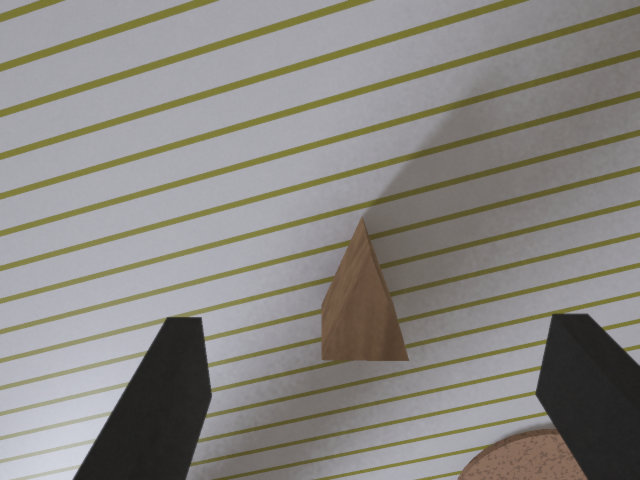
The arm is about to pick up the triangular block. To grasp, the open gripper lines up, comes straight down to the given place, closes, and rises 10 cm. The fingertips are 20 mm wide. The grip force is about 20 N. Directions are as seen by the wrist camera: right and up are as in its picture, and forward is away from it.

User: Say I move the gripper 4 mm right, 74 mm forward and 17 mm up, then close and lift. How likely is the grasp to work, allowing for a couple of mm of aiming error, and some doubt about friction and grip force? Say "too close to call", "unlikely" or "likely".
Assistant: too close to call
